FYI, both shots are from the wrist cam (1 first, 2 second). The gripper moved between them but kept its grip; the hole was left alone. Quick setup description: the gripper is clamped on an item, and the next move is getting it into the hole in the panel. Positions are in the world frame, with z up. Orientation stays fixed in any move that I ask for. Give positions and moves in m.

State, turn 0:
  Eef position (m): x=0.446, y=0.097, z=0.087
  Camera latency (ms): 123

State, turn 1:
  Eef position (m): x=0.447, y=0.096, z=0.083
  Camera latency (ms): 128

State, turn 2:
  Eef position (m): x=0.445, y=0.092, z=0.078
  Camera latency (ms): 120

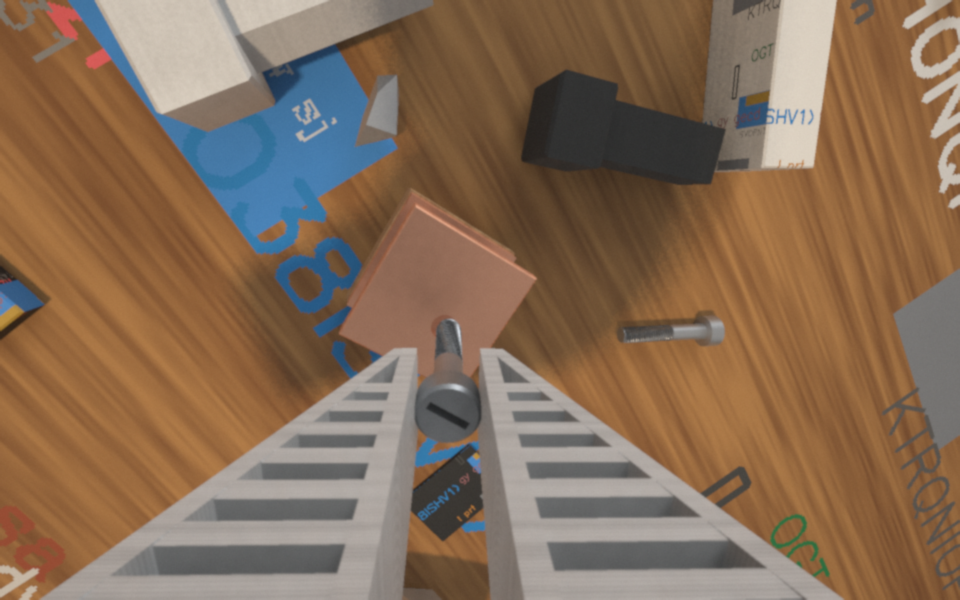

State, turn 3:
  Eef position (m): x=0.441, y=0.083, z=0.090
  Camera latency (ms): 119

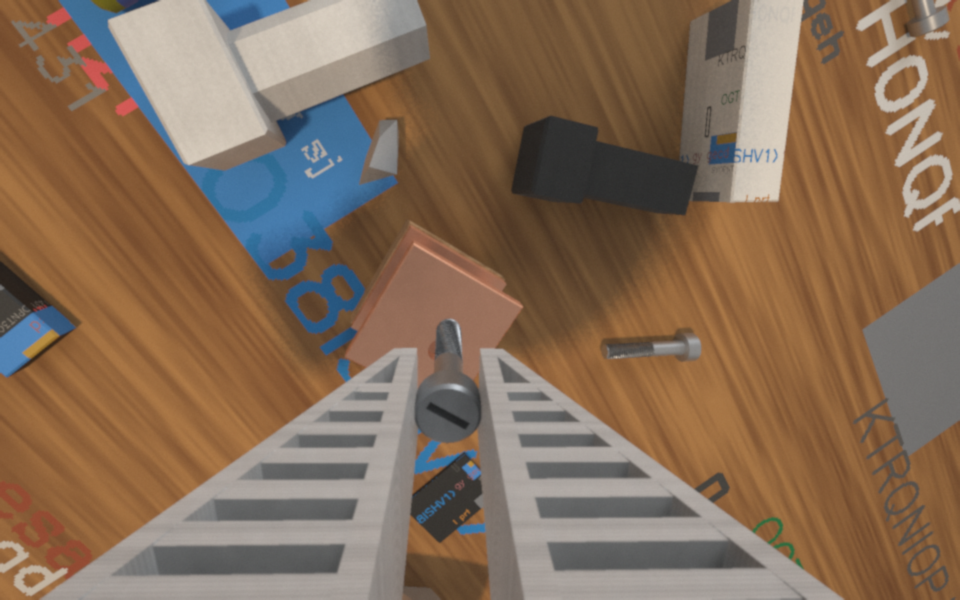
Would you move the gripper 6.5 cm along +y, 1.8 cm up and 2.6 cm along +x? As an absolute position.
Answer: x=0.467, y=0.148, z=0.108
